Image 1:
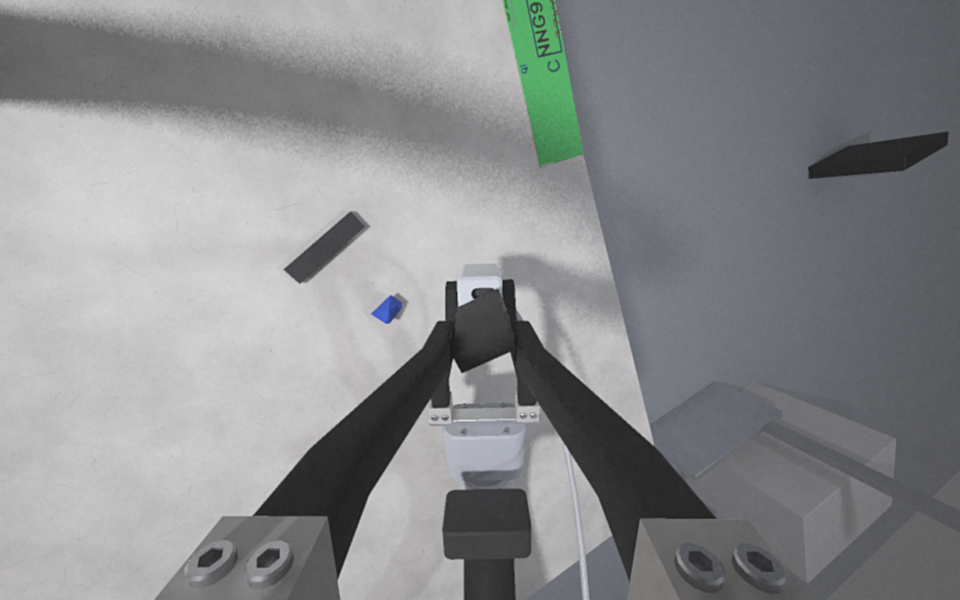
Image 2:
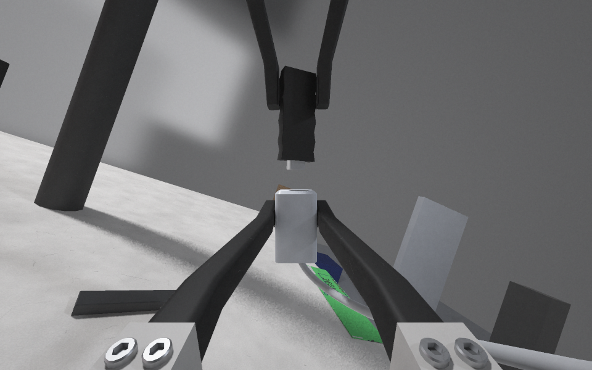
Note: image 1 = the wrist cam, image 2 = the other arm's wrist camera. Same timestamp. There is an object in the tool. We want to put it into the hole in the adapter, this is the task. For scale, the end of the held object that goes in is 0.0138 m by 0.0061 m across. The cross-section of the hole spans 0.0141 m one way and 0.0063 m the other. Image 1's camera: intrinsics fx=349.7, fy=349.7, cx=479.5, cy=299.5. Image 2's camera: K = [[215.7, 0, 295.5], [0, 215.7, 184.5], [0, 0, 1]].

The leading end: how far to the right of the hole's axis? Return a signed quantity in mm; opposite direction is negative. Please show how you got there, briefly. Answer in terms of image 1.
Leading end at (479, 301), hole at (483, 293)
Gap along the axis ≈ 14.5 mm
Pushed straight in, it lands at (479, 295)
Its miss has a component of 3.8 px to the left
Scale that way ≈ 1.64 px/mm
Offset = 3.8 / 1.64 = 2.3 mm
=> -2.3

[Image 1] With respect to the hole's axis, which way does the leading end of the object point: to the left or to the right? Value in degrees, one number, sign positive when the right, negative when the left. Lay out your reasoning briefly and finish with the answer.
Leading end at (479, 301)
50 mm back along its center line: (482, 334)
If it were straight, that would be at (479, 334)
The difference has a component of 3.3 px to the right
At about 2.31 px/mm, that's 3.3 / 2.31 = 1.4 mm
Its back end leans asin(1.4 / 50) = 2° that way, so its leading end points to the left
=> -2

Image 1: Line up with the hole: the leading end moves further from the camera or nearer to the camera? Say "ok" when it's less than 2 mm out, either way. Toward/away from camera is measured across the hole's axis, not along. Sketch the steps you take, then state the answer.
Image 1: leading end at (479, 301), hole at (483, 293)
Image 2: leading end at (295, 169), hole at (299, 190)
Let g be the gap along the axis, d the offset away from image 1's camera, and s the offset to the right in image 1
s ≈ -2.3 mm
In image 1 it looks 4.4 mm out along the axis: 0.26 g + 0.97 d + 0.02 s = 4.4
In image 2 it looks 14.4 mm out along the axis: 1.0 g - 0.04 d = 14.4
Solving: g = 14.4 mm, d = 0.7 mm
=> ok

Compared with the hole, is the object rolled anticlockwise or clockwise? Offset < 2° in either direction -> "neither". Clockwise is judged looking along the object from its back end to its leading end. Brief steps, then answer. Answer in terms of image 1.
Across its leading end, its midline runs from (469, 306) to (490, 297)
Matched to the hole, that would run from (468, 302) to (491, 301)
So it's rolled about 24° anticlockwise
=> Anticlockwise

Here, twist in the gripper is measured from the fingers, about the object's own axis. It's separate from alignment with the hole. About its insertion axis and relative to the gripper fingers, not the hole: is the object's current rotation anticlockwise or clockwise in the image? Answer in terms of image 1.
anticlockwise

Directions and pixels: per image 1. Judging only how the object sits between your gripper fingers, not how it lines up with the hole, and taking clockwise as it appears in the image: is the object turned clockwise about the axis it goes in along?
No
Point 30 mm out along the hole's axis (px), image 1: (484, 308)
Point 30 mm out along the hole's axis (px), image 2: (299, 148)
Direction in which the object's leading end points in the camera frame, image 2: [-0.03, 1.00, 0.02]
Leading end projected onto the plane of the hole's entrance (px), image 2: (295, 190)

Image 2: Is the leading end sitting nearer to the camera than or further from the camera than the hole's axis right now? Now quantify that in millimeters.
Nearer, 0.7 mm

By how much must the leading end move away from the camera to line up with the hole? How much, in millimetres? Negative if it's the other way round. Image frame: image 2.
0.7

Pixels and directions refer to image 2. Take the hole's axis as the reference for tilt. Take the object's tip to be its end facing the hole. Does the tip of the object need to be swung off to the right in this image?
Yes.

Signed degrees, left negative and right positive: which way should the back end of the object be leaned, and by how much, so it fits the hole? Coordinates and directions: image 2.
-2°
